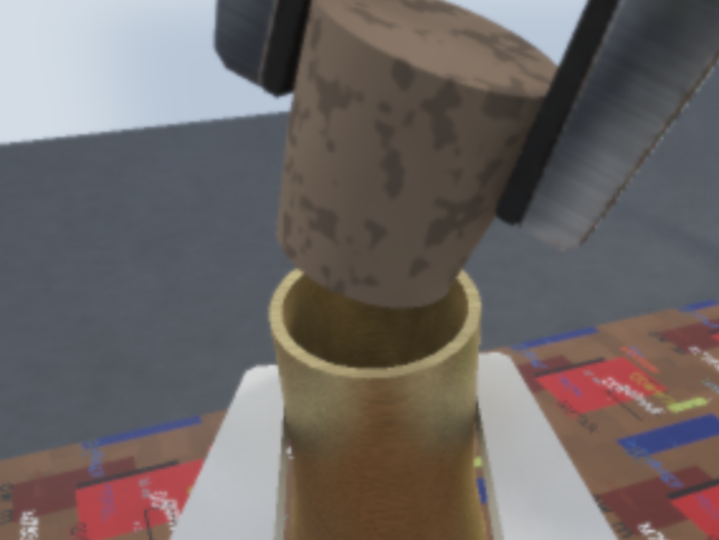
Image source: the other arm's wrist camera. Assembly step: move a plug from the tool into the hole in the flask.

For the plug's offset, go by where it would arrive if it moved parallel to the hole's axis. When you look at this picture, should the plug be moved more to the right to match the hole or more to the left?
right
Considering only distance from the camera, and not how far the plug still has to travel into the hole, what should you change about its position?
Move it farther from the camera
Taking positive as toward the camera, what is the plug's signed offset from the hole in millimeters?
+8.4 mm
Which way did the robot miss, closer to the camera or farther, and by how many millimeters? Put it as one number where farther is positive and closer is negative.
-8.4 mm
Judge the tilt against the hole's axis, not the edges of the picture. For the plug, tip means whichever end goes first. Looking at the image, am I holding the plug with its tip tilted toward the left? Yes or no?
Yes
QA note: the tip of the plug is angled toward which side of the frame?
Left
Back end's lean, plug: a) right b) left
a
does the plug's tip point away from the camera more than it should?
no
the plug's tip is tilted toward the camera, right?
yes
